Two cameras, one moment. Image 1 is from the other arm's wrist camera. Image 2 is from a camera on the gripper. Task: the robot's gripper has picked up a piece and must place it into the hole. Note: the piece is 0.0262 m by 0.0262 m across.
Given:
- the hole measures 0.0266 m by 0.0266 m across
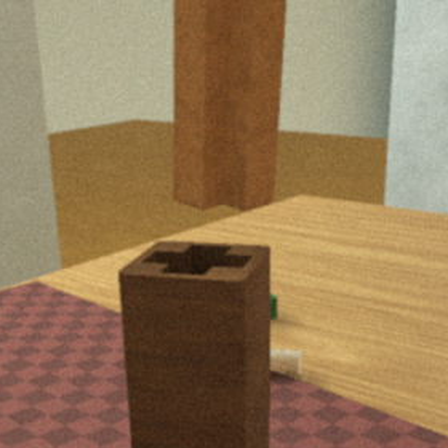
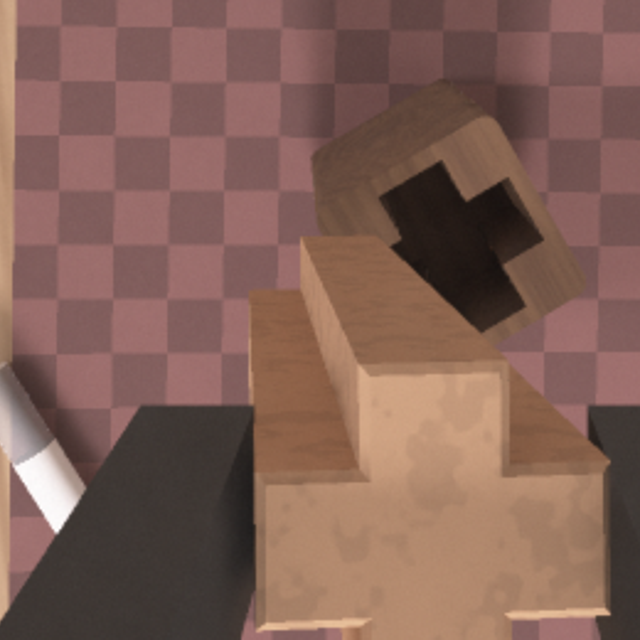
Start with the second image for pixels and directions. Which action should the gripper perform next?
Swing the piece's back end 5.8° toward the bottom of the picture, pivoting on its tip. Turn it 29.9° counterclockwise, as seen from its back end. Shift the piece 17.9 mm right and 8.3 mm toward the top of the picture. Then slide it straight in.
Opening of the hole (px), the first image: [197, 259]
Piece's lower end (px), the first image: [223, 196]
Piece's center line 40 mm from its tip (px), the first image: [228, 35]
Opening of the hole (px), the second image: [452, 252]
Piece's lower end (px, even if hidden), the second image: [338, 325]
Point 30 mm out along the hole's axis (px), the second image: [474, 294]
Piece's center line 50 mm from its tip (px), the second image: [364, 383]
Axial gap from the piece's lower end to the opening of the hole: 11.8 mm
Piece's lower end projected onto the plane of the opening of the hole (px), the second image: [336, 307]
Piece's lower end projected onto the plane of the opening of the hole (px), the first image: [224, 239]
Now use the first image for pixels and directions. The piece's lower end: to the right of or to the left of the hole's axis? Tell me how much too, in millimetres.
Right, 7.2 mm
